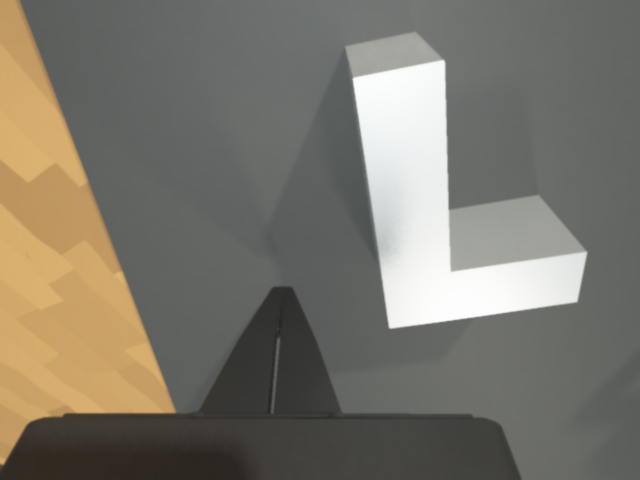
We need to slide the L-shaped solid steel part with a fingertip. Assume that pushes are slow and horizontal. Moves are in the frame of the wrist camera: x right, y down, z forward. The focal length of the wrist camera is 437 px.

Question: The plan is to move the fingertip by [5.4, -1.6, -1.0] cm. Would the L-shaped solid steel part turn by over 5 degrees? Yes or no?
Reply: Yes
